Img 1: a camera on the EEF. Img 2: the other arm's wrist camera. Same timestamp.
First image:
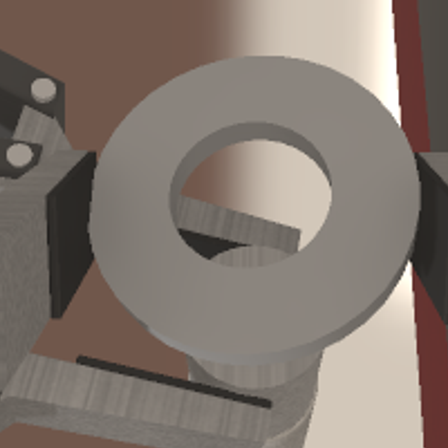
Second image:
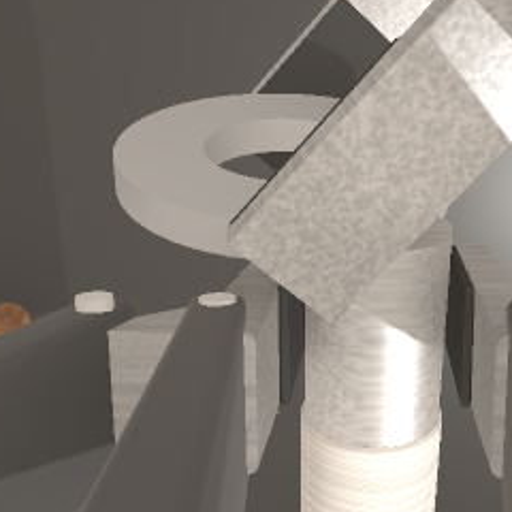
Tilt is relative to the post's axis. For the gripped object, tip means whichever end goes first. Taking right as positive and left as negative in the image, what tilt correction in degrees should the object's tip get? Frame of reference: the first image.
-7°

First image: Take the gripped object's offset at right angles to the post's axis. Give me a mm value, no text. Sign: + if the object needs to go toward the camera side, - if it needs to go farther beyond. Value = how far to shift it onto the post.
16.1

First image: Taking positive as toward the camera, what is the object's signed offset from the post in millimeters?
-16.1 mm

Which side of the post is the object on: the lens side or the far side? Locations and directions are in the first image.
the far side
